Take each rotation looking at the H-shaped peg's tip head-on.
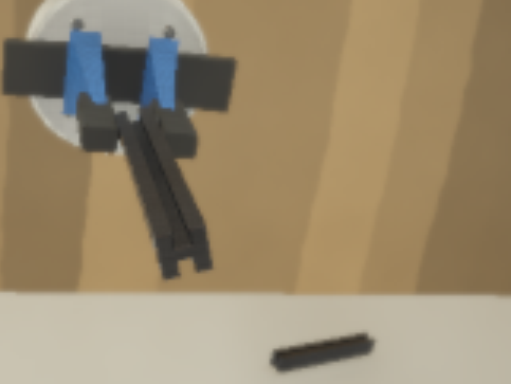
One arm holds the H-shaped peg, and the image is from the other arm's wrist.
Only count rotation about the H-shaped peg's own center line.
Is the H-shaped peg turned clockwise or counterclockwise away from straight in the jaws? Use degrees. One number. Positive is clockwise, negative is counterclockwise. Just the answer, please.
-19
